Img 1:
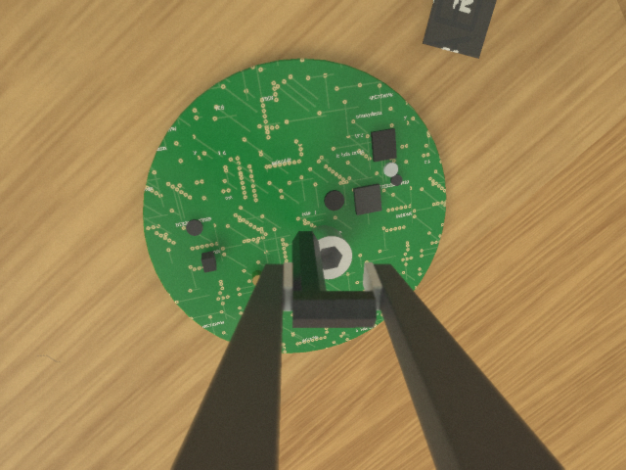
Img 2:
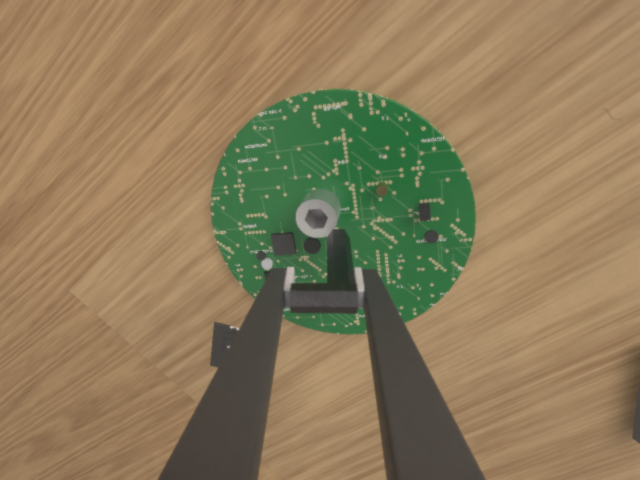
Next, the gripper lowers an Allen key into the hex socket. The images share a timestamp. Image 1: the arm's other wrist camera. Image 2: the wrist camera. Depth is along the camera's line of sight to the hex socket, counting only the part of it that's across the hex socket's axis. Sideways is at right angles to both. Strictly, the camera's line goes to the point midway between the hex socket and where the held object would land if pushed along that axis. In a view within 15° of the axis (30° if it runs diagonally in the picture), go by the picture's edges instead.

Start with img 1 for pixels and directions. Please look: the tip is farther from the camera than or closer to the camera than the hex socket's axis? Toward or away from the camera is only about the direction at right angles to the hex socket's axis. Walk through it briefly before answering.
Img 1: tip at (305, 241), hex socket at (329, 258)
Img 2: tip at (338, 237), hex socket at (316, 218)
Let g be the gap along the axis, d the offset away from img 1's camera, and s the offset to the right in img 1
s ≈ -4.5 mm
In img 1 it looks -9.2 mm out along the axis: 0.45 g + 0.89 d + 0.03 s = -9.2
In img 2 it looks 3.4 mm out along the axis: 0.43 g - 0.59 d + 0.68 s = 3.4
Solving: g = 0.6 mm, d = -10.5 mm
So: closer
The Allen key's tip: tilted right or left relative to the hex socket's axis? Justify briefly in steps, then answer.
Tip at (305, 241)
30 mm back along its center line: (308, 282)
If it were straight, that would be at (324, 278)
The difference has a component of 15.4 px left
At about 3.6 px/mm, that's 15.4 / 3.6 = 4.3 mm
Its rear end leans asin(4.3 / 30) = 8° that way, so its tip points right
So: right
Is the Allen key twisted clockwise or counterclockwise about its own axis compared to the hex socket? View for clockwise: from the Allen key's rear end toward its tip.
clockwise
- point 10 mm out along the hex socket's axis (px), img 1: (336, 269)
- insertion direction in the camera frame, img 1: [-0.20, -0.35, 0.91]
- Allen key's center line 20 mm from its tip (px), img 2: (339, 261)
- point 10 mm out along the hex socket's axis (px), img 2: (311, 229)
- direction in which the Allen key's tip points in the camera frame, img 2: [0.01, -0.42, 0.91]
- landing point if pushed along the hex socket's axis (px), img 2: (338, 236)
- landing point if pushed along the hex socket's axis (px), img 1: (304, 240)
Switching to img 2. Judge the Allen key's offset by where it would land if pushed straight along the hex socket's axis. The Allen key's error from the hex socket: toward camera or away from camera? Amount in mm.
Away from camera, 4.2 mm.
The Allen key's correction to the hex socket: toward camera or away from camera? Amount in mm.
Toward camera, 4.2 mm.
